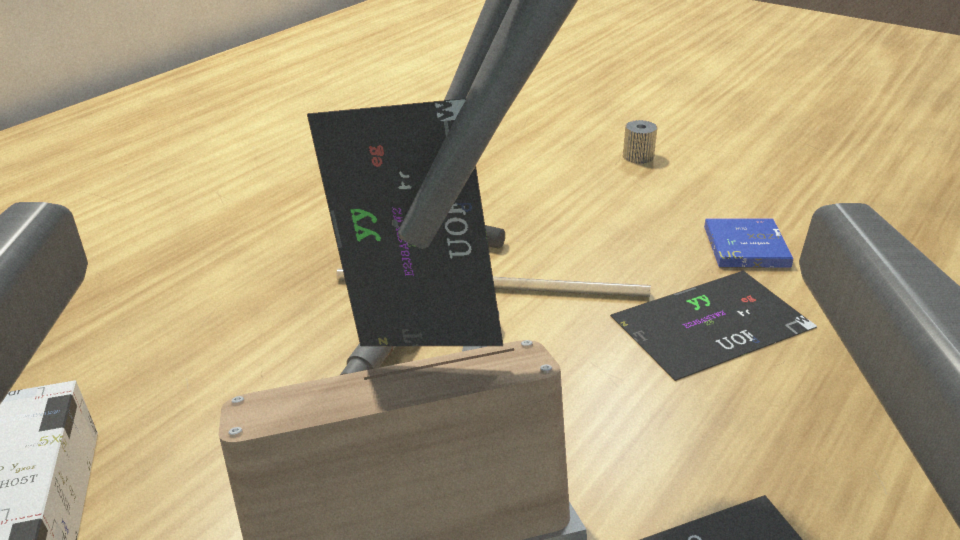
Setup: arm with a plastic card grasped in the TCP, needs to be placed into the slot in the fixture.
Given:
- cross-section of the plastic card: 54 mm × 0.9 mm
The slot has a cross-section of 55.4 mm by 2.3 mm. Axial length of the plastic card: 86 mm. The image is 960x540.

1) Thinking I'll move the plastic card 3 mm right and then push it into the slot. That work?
No. Swing the plastic card's back end 3° right and 3° to the far side, pivoting on its tip. Turn it 30° counterclockwise, as seen from its back end. Then make that move, and push it straight in.
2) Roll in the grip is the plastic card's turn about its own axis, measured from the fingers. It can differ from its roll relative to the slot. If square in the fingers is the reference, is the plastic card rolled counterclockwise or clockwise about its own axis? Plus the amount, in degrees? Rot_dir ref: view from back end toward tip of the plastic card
clockwise, 30°
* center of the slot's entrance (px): (440, 363)
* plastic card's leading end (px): (430, 346)
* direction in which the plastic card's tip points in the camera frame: [0.14, 0.91, 0.38]
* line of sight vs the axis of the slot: 64°
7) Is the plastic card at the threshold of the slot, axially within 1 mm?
no
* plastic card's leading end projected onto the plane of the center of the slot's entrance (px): (432, 364)
